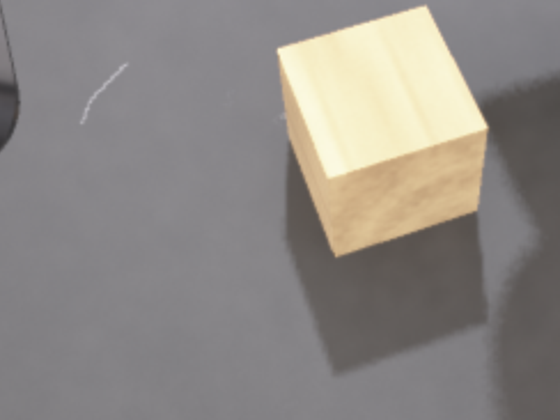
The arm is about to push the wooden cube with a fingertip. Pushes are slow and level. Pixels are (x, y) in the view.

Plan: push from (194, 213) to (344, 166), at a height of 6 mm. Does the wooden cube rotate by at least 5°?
No.
